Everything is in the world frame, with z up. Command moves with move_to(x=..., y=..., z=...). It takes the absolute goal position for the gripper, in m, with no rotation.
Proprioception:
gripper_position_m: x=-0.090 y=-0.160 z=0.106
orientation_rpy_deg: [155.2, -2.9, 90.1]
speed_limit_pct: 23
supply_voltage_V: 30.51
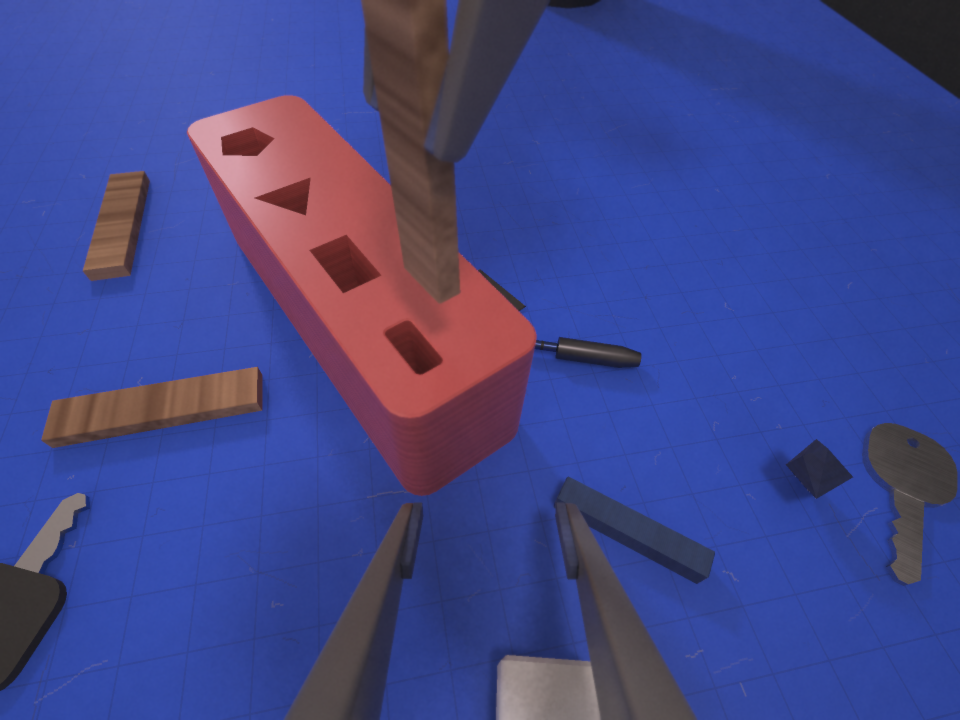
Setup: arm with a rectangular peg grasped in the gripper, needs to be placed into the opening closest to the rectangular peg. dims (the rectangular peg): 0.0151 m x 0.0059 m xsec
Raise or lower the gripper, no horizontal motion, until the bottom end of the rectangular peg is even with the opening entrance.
move_to(x=-0.090, y=-0.160, z=0.086)
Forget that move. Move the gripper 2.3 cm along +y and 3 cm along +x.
move_to(x=-0.060, y=-0.137, z=0.106)
